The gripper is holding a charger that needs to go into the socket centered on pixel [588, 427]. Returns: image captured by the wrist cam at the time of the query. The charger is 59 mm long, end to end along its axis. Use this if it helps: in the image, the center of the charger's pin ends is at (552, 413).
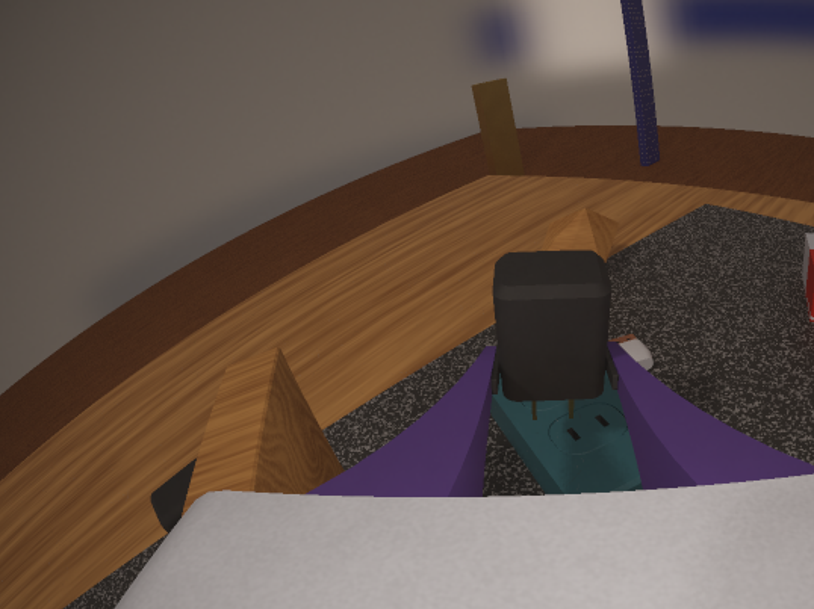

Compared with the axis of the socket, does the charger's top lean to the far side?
no

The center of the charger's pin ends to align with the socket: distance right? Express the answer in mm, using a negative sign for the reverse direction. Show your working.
Lower end at (552, 413), socket at (588, 427)
Gap along the axis ≈ 15.9 mm
Pushed straight in, it lands at (558, 445)
Its miss has a component of 31.9 px left
Scale that way ≈ 2.65 px/mm
Offset = 31.9 / 2.65 = 12.0 mm
Answer: 12.0

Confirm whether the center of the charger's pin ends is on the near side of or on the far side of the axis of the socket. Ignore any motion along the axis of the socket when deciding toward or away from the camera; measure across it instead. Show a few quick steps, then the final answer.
Lower end at (552, 413), socket at (588, 427)
Gap along the axis ≈ 15.9 mm
Pushed straight in, it lands at (558, 445)
Its miss has a component of 13.5 px to the near side
Scale that way ≈ 1.81 px/mm
Offset = 13.5 / 1.81 = 7.5 mm
Answer: near side

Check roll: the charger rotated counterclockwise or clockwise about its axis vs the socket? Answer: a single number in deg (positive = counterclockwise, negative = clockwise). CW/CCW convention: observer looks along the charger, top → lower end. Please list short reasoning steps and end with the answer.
Across its lower end, its midline runs from (532, 414) to (572, 412)
Matched to the socket, that would run from (534, 420) to (570, 406)
So it's rolled about 25° clockwise
Answer: -25

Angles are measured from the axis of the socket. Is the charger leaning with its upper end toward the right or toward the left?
Its upper end is leaning toward the right.

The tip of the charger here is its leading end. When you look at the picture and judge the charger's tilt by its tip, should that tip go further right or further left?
The tip should go further right.
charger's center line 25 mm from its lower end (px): (552, 359)
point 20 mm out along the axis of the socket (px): (582, 386)
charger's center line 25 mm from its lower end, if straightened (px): (541, 355)
